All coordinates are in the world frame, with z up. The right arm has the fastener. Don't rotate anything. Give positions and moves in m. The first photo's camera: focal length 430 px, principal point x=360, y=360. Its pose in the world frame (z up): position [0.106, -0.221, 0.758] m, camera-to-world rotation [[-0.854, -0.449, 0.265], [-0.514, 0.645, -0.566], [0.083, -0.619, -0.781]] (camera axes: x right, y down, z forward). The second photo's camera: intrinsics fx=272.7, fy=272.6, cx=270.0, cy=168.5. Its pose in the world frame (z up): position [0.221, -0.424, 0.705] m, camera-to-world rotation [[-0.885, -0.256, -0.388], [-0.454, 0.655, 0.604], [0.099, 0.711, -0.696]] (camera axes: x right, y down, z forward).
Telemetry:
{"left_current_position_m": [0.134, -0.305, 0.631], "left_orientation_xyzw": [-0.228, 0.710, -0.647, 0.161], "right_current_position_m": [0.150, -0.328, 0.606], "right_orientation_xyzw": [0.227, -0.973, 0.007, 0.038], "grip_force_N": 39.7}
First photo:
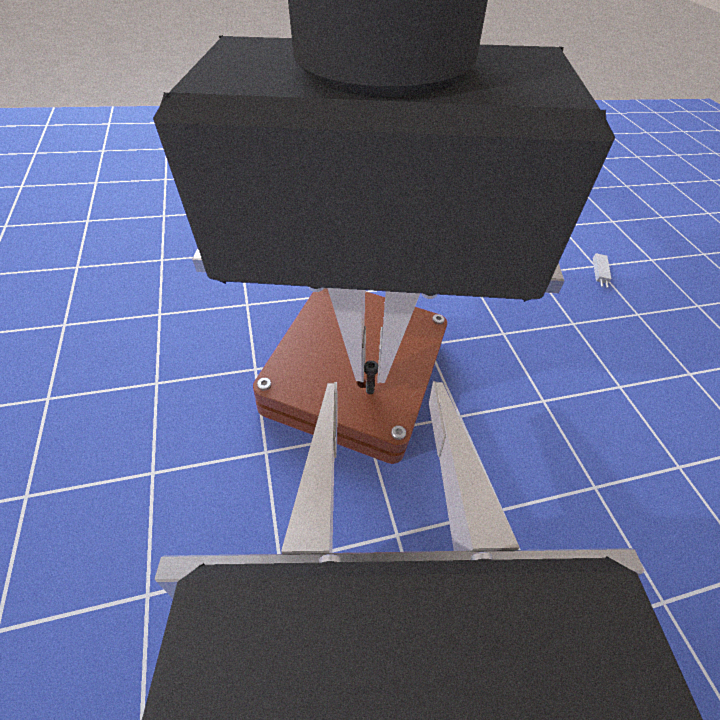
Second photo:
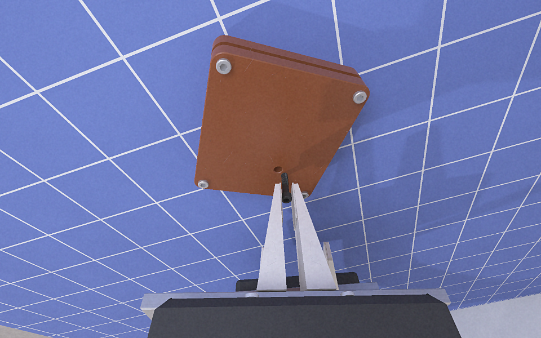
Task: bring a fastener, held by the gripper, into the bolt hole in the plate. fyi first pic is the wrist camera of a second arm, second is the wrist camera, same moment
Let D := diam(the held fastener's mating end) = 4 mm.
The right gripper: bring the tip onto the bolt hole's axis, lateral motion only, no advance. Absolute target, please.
[0.155, -0.330, 0.606]
